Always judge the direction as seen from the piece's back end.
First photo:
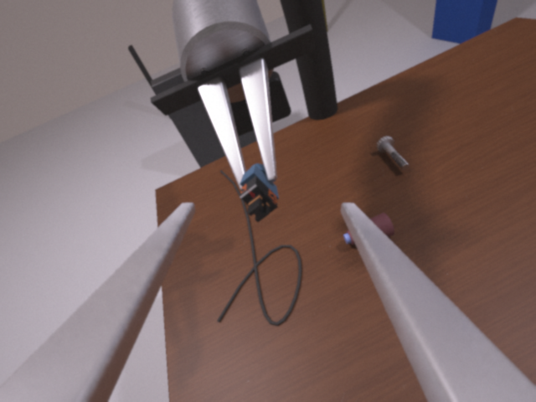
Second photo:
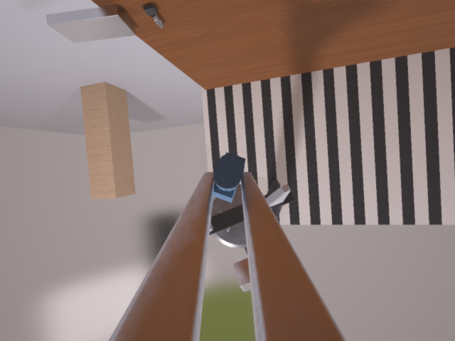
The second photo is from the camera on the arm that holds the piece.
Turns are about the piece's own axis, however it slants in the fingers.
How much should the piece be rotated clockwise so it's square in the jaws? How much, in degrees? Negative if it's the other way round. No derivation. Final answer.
-20
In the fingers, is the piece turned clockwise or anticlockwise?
Clockwise
